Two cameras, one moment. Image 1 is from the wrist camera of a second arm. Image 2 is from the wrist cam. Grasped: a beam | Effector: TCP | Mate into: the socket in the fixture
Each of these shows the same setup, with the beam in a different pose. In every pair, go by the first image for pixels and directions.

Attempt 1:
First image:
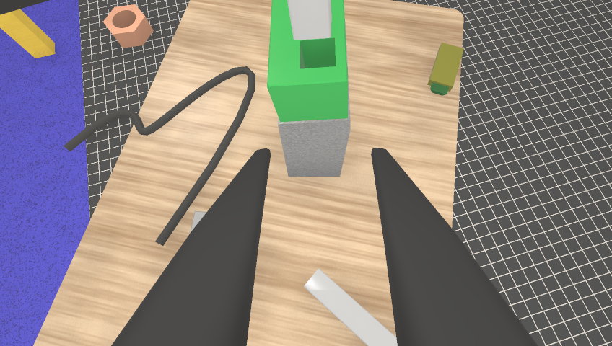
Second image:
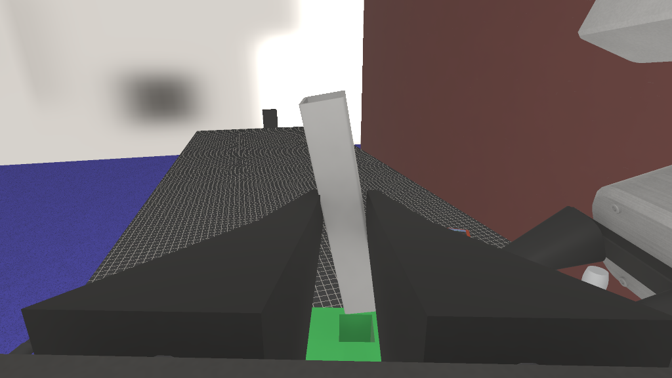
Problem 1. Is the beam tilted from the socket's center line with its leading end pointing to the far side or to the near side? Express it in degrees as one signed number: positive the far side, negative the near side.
-10

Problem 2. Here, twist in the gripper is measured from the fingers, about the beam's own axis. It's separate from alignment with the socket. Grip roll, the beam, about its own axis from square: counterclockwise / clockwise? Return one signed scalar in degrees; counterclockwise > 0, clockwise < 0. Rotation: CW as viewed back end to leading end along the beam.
-1

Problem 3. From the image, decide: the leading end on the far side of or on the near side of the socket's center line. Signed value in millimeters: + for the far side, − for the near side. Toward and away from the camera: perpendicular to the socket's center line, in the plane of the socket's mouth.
-1.9

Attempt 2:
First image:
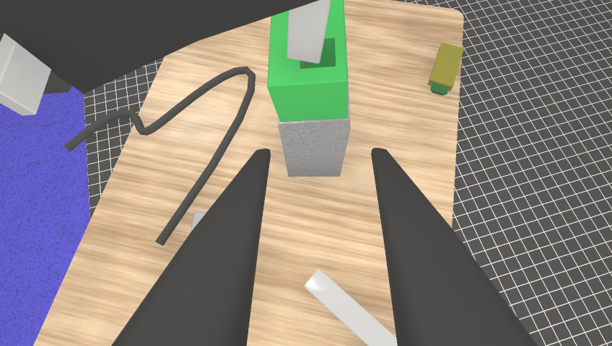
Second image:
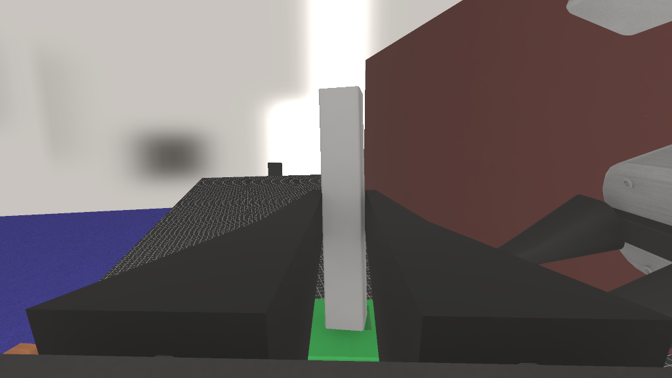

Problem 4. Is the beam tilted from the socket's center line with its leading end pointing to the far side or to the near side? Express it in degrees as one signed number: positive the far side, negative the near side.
0

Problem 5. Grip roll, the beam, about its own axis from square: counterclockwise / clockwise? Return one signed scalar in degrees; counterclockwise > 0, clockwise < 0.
-9

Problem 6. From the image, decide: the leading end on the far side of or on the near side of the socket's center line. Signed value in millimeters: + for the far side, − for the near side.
2.2
